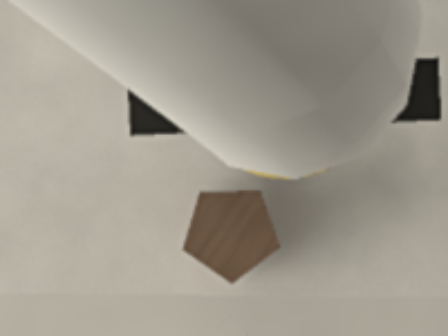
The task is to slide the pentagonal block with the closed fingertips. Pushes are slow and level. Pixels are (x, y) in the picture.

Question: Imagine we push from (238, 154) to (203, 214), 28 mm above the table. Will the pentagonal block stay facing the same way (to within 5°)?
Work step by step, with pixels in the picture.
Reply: In the picture, it goes mostly down.
The center of mass is at (232, 232).
The push's line passes left of the center of mass.
Pushing down, left of the center of mass, turns it counterclockwise.
Answer: No
